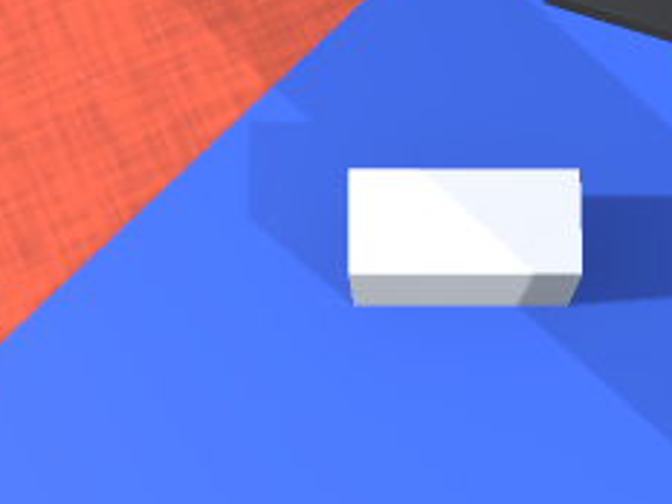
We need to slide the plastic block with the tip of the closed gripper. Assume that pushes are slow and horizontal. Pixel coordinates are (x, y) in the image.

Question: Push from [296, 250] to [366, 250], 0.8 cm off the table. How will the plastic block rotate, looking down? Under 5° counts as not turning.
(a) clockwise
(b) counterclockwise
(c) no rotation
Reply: c
